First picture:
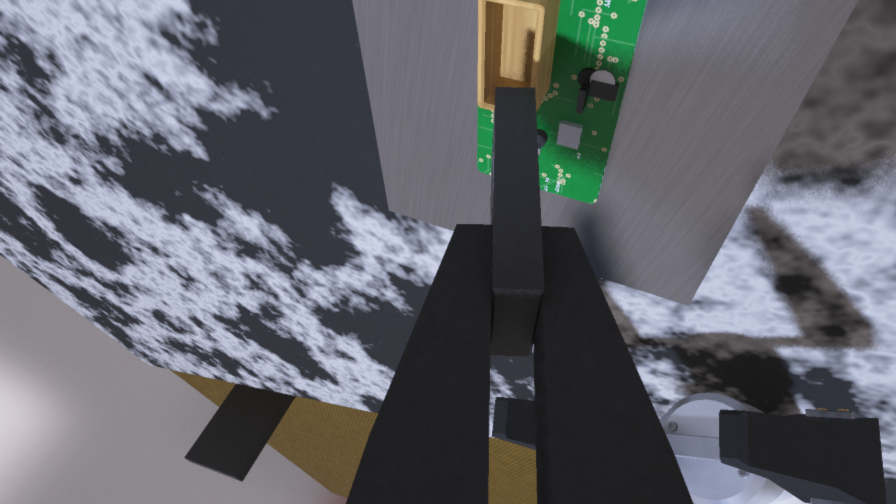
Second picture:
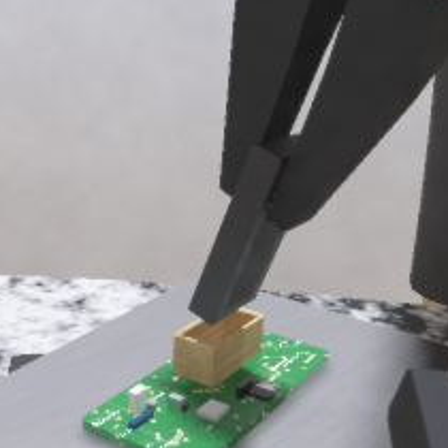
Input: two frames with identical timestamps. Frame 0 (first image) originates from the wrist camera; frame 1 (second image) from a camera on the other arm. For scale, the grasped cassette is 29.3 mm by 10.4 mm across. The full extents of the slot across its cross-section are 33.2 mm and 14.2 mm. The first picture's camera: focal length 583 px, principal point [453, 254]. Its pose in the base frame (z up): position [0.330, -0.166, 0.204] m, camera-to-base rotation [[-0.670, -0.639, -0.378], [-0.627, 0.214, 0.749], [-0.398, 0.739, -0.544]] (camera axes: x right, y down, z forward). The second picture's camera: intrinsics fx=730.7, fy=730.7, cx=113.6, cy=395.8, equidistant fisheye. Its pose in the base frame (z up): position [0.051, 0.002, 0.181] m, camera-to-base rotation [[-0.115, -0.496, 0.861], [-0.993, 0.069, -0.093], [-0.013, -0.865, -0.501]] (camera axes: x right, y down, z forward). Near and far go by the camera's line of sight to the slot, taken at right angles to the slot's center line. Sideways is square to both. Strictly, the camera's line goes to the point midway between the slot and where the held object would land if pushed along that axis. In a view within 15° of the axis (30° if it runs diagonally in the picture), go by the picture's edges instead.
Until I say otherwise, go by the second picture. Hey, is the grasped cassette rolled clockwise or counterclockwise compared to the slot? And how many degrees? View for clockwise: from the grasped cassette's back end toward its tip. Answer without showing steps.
clockwise, 0.9°
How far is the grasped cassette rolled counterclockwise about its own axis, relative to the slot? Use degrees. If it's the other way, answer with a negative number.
-0.9
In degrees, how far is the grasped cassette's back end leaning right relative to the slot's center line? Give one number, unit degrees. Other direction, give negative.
17.0
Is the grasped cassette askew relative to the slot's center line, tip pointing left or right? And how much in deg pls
left, 17.0°
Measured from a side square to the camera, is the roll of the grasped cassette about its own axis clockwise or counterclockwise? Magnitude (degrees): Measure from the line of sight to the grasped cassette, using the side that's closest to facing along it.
clockwise, 21.2°
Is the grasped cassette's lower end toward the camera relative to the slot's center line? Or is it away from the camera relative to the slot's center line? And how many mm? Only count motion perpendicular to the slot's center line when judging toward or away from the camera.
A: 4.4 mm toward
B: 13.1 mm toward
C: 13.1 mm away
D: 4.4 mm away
B
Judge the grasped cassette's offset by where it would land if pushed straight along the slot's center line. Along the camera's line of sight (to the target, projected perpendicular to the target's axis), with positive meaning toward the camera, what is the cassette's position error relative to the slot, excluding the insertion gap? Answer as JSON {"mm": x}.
{"mm": 13.1}
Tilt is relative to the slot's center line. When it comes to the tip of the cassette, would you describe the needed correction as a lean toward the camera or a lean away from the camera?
Toward
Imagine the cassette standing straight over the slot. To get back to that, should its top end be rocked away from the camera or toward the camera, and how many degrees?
Away from the camera, 11.6 degrees.
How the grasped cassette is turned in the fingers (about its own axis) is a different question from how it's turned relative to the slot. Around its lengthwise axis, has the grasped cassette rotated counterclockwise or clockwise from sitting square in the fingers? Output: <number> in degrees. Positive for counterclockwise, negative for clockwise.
0.0
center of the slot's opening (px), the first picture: [507, 62]
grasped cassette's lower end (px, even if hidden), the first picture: [511, 127]
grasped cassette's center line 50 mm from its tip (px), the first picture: [512, 275]
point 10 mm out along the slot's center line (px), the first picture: [494, 83]
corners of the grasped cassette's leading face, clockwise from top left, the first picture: [498, 87], [532, 88], [523, 163], [493, 162]
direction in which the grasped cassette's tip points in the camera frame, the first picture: [0.05, -0.81, 0.58]
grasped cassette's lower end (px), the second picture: [222, 305]
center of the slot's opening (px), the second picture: [220, 323]
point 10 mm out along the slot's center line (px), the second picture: [221, 298]
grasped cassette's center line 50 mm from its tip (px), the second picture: [274, 183]
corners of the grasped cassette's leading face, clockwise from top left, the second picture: [189, 310], [232, 286], [251, 299], [210, 325]
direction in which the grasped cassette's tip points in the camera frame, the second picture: [-0.25, 0.70, 0.67]
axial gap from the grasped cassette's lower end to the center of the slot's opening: 13.0 mm
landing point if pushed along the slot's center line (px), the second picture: [220, 338]
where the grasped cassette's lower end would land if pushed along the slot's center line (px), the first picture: [526, 100]
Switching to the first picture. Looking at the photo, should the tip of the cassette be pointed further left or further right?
It should be pointed further right.
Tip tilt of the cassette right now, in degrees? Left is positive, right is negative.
+19.4°
